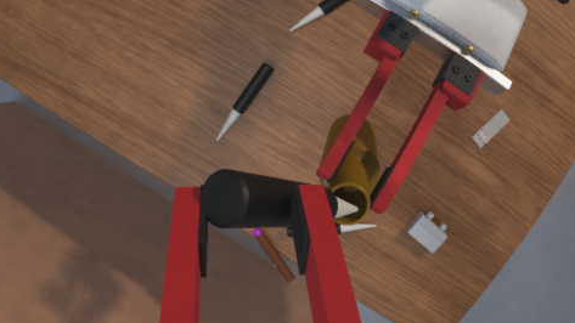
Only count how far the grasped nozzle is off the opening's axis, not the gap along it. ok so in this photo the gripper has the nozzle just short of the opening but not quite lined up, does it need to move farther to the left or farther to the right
farther to the left
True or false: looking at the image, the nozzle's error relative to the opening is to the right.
True
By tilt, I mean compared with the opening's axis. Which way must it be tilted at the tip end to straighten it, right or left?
left
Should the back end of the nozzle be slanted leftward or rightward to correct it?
It should be slanted rightward.
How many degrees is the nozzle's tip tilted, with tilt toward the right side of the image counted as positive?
19°
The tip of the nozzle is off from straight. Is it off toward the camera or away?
away
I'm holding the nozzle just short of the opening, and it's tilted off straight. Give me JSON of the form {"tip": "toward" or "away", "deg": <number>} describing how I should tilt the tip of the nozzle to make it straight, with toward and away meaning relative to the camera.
{"tip": "toward", "deg": 23}
